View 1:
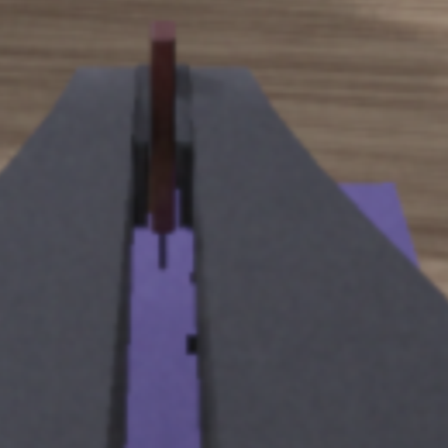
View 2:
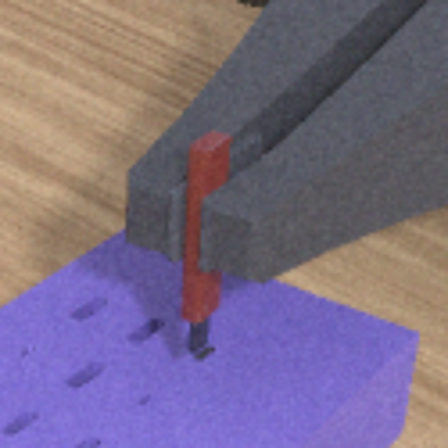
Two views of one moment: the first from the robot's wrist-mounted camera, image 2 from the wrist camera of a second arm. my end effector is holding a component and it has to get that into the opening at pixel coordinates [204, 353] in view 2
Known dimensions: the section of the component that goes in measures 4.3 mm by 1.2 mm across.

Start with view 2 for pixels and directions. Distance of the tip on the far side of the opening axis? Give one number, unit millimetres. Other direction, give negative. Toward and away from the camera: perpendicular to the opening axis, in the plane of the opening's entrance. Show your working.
View 2: tip at x=198, y=347, opening at x=204, y=353
View 1: tip at x=163, y=261, opening at x=191, y=344
Let g be the gap along the axis, d the offset away from view 2's camera, and s the offset to the right in view 2
s ≈ -0.9 mm
In view 2 it looks 0.7 mm out along the axis: 0.86 g + 0.52 d = 0.7
In view 1 it looks 9.8 mm out along the axis: 0.84 g - 0.48 d - 0.24 s = 9.8
Solving: g = 6.3 mm, d = -9.0 mm
So: -9.0
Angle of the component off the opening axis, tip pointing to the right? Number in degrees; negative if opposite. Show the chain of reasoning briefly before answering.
Tip at x=198, y=347
20 mm back along its center line: x=206, y=212
If it were straight, that would be at x=211, y=214
The difference has a component of 6.0 px to the left
At about 7.81 px/mm, that's 6.0 / 7.81 = 0.8 mm
Its top leans asin(0.8 / 20) = 2° that way, so its tip points to the right
So: 2
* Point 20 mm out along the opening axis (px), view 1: x=185, y=187
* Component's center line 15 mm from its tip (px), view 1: x=163, y=147
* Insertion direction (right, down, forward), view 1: [0.04, 0.97, 0.25]
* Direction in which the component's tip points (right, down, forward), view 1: [0.00, 0.97, 0.25]
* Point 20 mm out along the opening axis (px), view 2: x=217, y=226
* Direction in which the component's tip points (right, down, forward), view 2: [-0.07, 0.88, 0.47]
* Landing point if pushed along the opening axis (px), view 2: x=194, y=386
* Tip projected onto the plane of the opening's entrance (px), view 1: x=165, y=306
